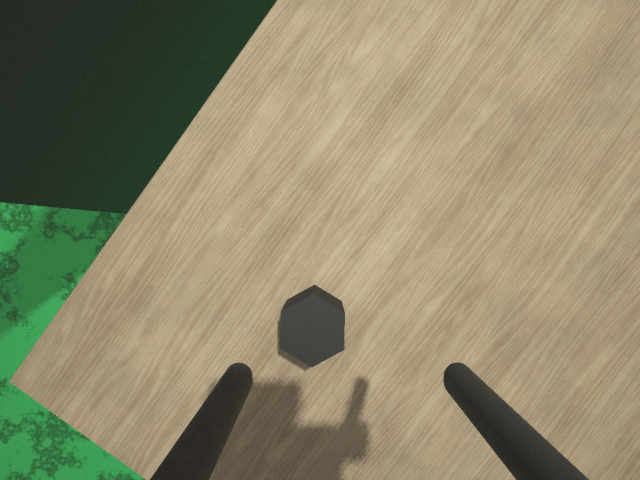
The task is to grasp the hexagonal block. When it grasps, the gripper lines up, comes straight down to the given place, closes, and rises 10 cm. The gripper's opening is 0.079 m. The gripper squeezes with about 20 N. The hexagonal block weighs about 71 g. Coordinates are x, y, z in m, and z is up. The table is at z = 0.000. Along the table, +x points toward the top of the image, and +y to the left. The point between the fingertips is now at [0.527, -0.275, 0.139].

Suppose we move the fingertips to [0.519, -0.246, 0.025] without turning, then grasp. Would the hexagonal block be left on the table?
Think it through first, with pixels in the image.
Open fingertips: [249, 319] and [349, 319]
Their height above the table: 0.025 m
Way in: clear.
The fingers overlap it by 0.016 m from their tips.
Width at the pads: 0.046 m
Once gripped, the pads press on it head-on.
Weight: about 71 g
Center of mass: [313, 322], 0.003 m horizontally from the middle of where it's gripped
The pads can hold that.
Answer: No

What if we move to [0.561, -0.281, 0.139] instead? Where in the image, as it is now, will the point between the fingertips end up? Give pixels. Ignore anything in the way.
[361, 297]

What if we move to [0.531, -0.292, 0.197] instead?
[440, 475]
